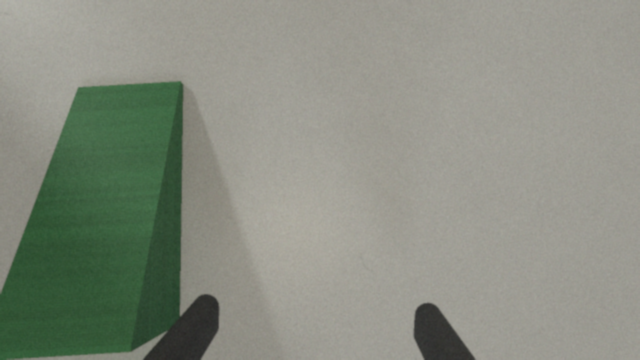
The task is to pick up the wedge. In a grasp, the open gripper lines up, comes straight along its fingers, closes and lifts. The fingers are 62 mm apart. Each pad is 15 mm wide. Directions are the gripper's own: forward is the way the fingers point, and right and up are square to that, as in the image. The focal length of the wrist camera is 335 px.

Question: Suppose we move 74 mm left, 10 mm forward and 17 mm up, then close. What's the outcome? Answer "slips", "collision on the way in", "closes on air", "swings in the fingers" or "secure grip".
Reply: secure grip
